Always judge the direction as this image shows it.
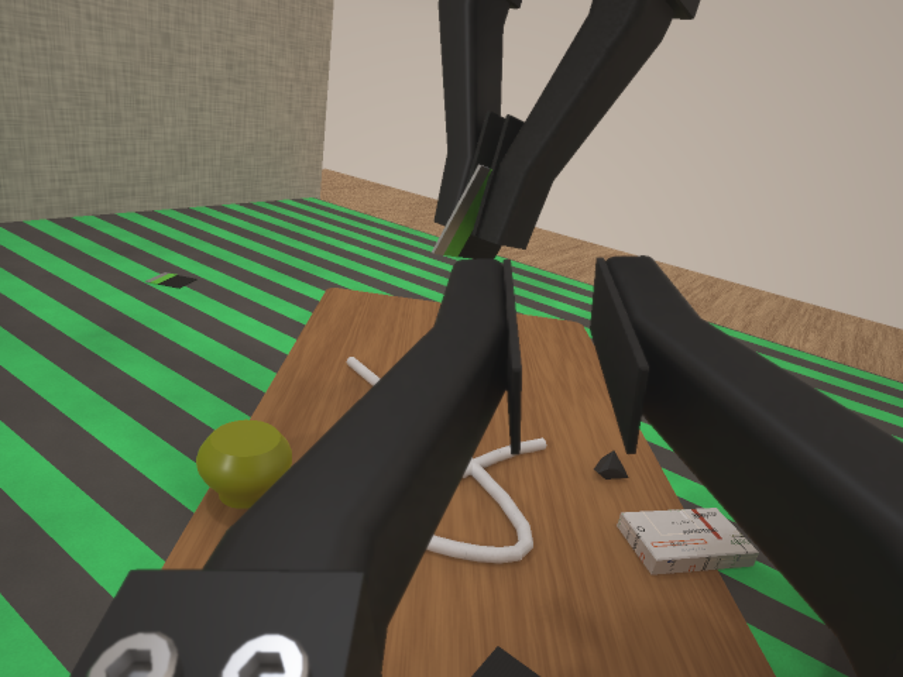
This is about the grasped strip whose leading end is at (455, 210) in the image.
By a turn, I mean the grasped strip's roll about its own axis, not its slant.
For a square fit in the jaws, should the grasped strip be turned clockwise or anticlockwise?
anticlockwise

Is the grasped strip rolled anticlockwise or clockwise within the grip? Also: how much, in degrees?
clockwise, 16°
